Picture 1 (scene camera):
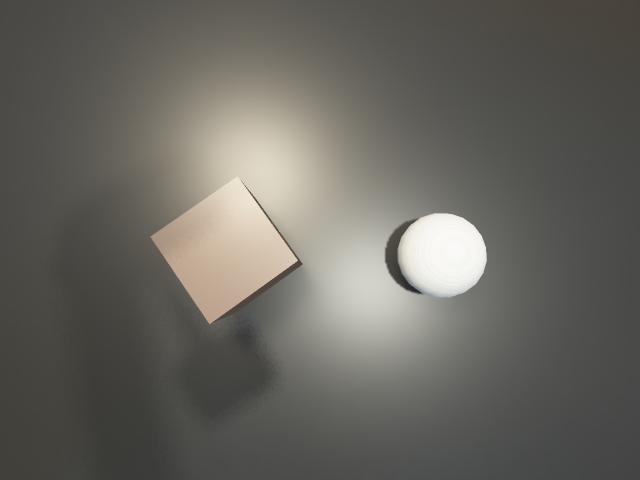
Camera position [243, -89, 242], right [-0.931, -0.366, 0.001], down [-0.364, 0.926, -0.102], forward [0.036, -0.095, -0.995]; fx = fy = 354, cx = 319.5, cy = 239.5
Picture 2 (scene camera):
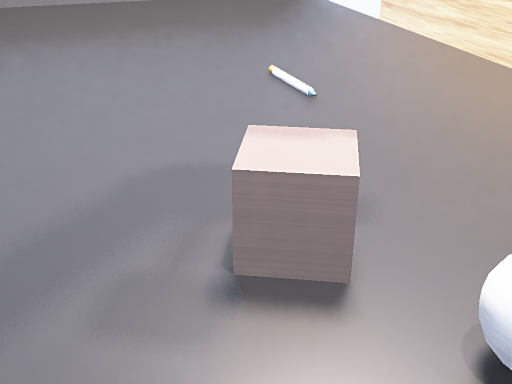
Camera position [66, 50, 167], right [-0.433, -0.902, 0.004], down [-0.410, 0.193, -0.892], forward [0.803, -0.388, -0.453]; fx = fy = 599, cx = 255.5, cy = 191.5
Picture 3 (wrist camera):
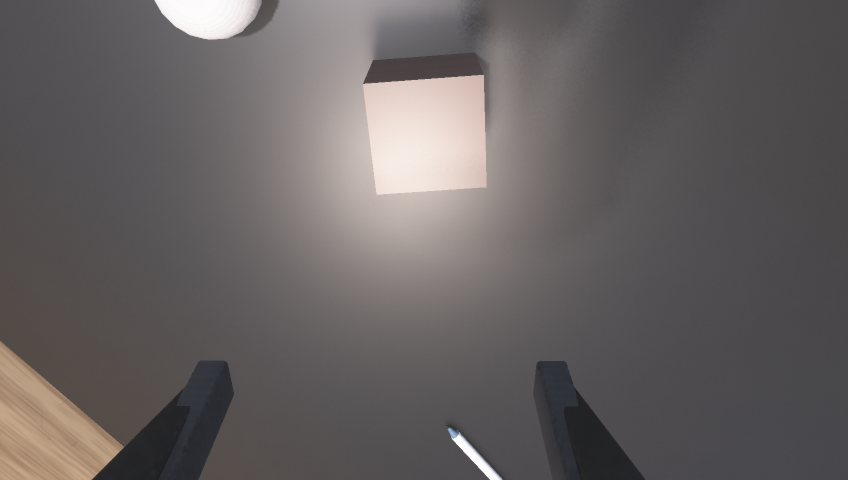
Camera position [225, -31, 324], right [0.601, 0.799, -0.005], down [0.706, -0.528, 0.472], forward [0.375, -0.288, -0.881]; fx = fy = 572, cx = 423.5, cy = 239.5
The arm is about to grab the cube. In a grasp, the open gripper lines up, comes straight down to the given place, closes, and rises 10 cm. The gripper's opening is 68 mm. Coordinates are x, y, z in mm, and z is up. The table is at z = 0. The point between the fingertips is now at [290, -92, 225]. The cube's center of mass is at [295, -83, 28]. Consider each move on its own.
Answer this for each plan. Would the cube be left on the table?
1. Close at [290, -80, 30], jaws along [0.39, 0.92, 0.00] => No
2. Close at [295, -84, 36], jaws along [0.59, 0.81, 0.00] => No
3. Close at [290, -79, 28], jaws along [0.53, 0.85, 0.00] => No
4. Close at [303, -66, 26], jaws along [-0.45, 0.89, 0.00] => Yes
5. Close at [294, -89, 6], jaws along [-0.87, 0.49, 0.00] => No
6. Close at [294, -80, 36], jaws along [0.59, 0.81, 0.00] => No
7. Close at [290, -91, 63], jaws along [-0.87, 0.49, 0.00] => Yes
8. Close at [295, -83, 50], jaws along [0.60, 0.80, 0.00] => No
